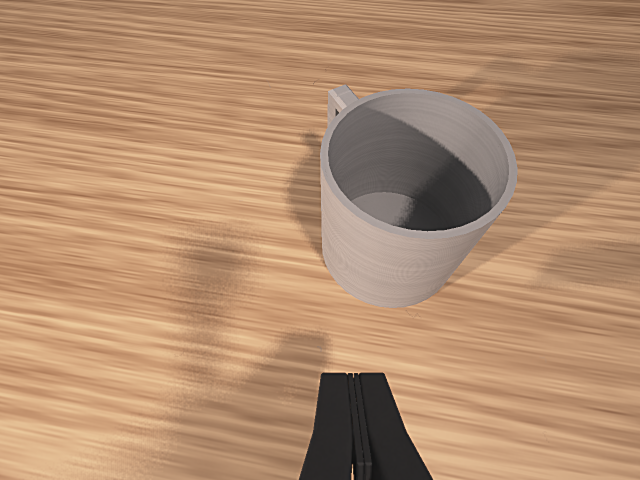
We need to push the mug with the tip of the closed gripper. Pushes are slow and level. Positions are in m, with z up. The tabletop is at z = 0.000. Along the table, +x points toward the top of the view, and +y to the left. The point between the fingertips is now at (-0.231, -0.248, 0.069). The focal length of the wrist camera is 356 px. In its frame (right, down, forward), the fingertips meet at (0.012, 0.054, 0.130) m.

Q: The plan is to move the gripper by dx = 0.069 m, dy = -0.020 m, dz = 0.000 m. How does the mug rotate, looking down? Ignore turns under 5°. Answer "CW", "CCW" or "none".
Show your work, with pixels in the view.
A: The push goes from (352, 388) to (389, 226).
In the view, it goes mostly up.
The center of mass is at (391, 207). Projected to the push's height, it's at (401, 171).
The push's line passes through the center of mass.
Pushing up, through the center of mass, slides it with almost no turn.
Answer: none
